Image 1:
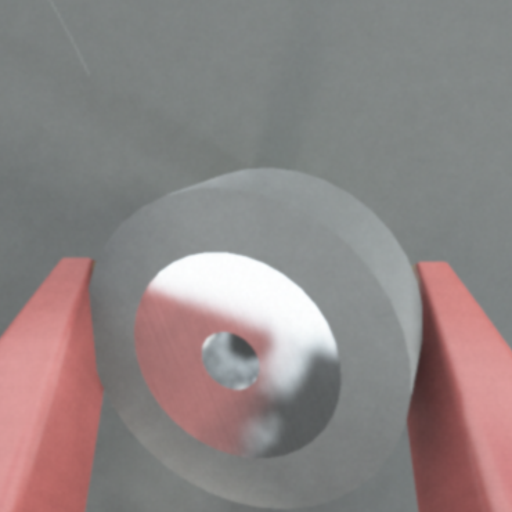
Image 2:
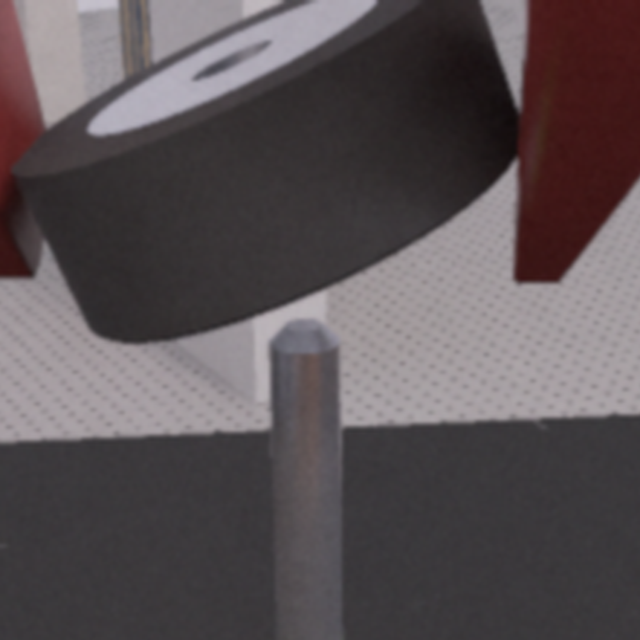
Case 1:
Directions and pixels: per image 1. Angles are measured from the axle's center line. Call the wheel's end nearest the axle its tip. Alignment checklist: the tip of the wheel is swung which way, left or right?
right
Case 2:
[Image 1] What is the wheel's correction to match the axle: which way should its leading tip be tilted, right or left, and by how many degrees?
Left, 22 degrees
